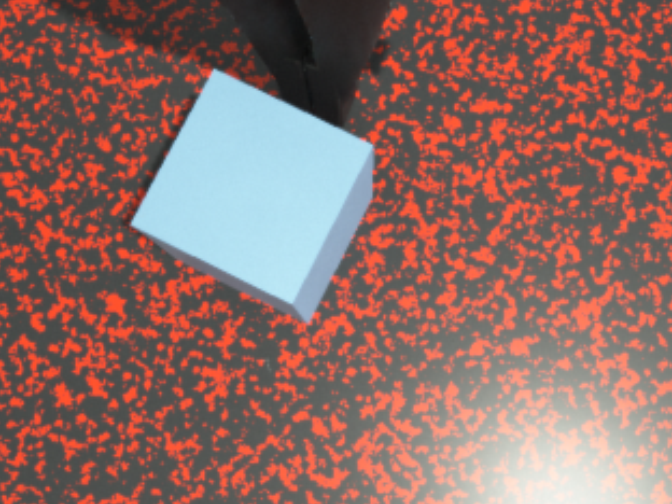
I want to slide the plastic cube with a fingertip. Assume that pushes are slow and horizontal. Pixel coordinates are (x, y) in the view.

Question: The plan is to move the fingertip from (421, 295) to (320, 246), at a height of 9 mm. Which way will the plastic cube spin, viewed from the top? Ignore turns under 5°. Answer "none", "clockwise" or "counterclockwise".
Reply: none
